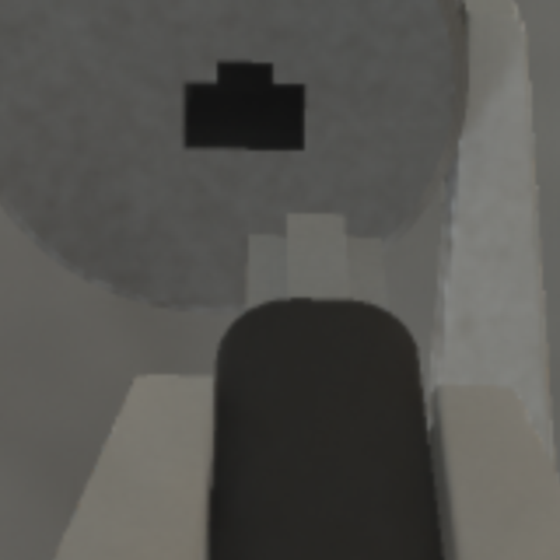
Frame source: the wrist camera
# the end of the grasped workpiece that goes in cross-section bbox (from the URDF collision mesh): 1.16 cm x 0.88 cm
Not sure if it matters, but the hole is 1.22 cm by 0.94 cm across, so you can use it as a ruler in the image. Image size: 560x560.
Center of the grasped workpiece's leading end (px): (313, 267)
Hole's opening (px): (244, 116)
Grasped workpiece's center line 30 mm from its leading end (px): (322, 478)
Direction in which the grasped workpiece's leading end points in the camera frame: [0.00, -0.32, 0.95]
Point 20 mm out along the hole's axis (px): (238, 202)
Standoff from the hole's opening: 27 mm
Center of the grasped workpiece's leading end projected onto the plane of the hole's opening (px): (311, 144)
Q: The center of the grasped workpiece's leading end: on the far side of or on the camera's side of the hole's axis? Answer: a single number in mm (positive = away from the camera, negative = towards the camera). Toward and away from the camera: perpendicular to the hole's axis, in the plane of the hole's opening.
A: +3
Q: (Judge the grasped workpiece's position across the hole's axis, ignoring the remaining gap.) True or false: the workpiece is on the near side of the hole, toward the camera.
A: False
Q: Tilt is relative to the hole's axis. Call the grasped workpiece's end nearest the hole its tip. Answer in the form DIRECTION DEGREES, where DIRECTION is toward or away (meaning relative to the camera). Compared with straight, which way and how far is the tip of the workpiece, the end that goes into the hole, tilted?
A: toward 4
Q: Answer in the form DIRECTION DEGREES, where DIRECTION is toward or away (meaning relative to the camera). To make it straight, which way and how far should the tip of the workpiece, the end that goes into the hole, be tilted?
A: away 4
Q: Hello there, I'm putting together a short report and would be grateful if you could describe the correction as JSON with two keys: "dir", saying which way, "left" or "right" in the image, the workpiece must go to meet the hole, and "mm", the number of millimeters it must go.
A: {"dir": "left", "mm": 7}
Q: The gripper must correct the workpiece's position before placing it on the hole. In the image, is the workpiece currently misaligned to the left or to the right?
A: To the right
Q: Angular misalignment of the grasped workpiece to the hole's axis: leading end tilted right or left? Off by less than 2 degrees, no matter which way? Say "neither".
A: neither
